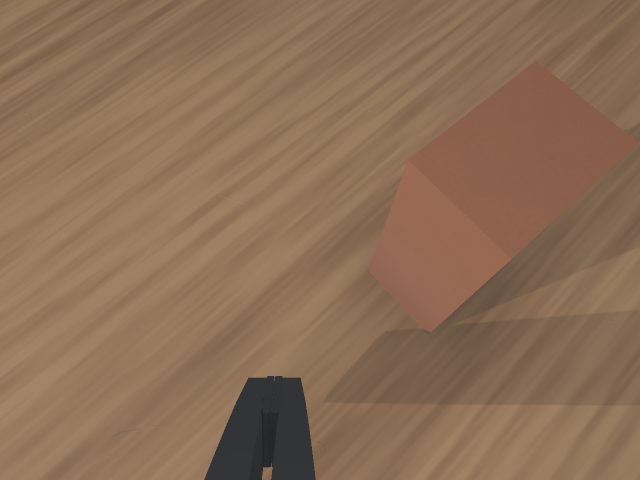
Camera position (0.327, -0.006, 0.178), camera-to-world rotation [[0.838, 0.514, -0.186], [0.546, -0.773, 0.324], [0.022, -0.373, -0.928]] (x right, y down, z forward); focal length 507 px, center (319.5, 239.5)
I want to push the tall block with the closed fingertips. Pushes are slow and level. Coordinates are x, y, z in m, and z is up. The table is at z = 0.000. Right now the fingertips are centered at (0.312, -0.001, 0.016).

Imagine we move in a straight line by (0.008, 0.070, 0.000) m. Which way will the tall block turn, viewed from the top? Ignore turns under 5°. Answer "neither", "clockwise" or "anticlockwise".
clockwise

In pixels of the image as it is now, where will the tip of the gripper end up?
(410, 239)

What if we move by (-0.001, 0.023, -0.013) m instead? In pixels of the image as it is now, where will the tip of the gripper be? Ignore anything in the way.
(315, 344)

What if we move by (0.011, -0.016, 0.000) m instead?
(274, 472)

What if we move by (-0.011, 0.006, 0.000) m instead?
(258, 363)
